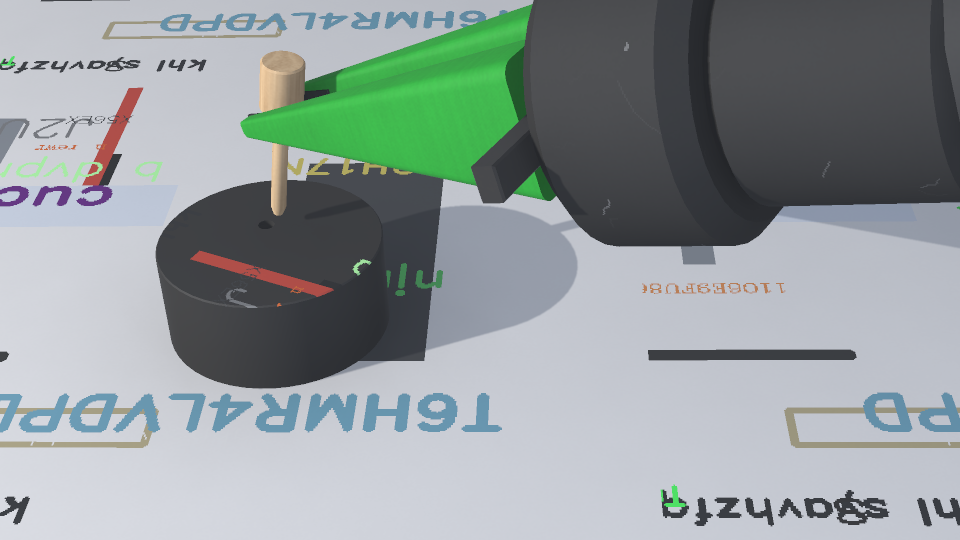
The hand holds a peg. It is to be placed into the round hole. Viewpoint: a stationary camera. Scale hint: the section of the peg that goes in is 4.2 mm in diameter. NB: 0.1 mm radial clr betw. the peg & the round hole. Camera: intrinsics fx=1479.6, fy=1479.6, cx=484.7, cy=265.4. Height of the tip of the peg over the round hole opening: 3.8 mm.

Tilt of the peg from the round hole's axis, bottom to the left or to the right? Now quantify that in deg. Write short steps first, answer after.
Bottom at [278, 212]
30 mm back along its center line: [281, 121]
If it were straight, that would be at [265, 117]
The difference has a component of 14.5 px to the right
At about 3.84 px/mm, that's 14.5 / 3.84 = 3.8 mm
Its top leans asin(3.8 / 30) = 7° that way, so its bottom points to the left
Answer: Left, 7°
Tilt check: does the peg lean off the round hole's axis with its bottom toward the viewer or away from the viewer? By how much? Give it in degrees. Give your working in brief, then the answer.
Bottom at [278, 212]
30 mm back along its center line: [281, 121]
If it were straight, that would be at [265, 117]
The difference has a component of 4.4 px toward the viewer
At about 1.85 px/mm, that's 4.4 / 1.85 = 2.4 mm
Its top leans asin(2.4 / 30) = 5° that way, so its bottom points away from the viewer
Answer: Away, 5°
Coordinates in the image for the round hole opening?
[266, 224]
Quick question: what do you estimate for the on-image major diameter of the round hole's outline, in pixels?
16 px
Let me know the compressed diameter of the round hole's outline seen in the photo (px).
9 px
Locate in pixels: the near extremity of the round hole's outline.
[266, 229]
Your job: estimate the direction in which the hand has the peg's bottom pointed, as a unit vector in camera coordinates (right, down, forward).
[-0.11, 0.78, 0.62]
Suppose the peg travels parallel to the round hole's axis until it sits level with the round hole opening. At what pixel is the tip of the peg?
[279, 224]
